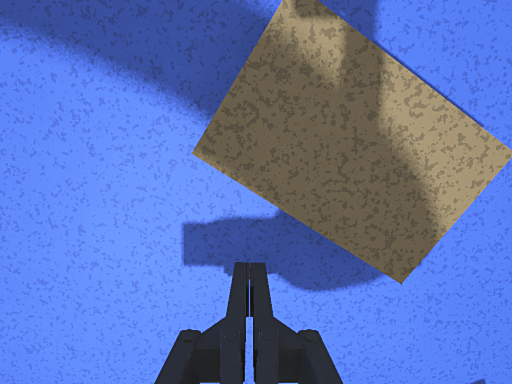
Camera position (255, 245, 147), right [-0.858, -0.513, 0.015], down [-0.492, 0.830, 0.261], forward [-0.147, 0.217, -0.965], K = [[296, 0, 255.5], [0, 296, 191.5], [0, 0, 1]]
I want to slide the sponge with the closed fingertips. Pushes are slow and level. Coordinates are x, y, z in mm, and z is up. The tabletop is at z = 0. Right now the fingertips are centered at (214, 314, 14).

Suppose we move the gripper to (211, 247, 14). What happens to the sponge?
It slides along with almost no turn.
